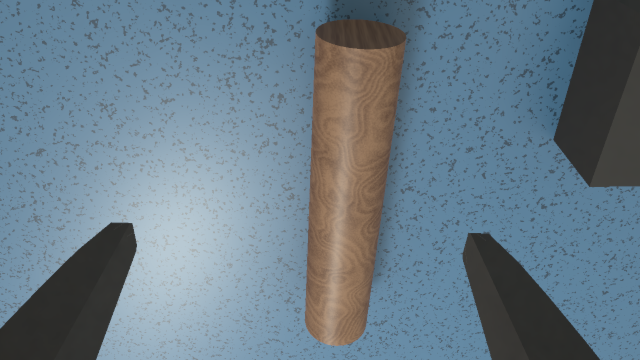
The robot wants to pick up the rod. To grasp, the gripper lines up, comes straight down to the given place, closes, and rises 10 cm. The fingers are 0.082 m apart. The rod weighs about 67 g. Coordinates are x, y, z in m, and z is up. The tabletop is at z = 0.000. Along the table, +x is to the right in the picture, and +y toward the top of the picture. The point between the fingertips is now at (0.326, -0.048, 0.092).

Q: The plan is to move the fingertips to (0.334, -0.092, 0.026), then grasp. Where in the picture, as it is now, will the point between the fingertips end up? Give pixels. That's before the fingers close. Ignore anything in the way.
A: (326, 213)

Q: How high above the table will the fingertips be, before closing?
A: 0.026 m

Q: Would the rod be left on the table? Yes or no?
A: Yes

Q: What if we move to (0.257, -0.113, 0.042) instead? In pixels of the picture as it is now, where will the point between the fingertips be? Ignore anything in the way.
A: (136, 279)

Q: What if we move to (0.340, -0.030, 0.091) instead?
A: (361, 175)

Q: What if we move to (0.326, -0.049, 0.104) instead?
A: (300, 276)

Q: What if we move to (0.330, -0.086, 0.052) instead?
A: (316, 245)

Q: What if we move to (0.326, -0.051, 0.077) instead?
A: (303, 211)

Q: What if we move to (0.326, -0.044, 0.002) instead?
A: (306, 78)

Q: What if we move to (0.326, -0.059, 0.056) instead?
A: (304, 189)
